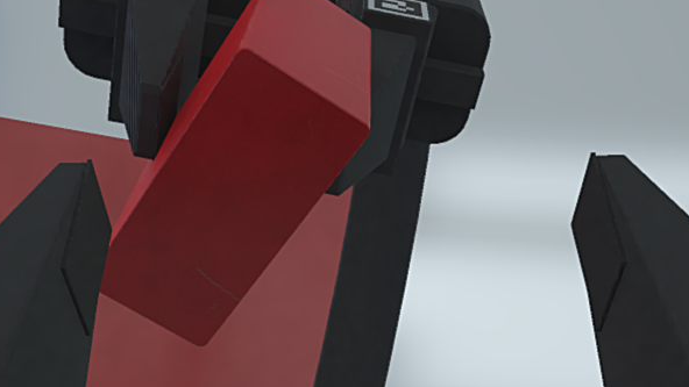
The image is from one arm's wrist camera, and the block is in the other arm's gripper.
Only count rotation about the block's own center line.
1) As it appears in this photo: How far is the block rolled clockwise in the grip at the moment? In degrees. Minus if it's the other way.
22.9

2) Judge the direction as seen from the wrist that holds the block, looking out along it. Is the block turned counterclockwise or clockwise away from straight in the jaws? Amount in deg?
22.9° counterclockwise
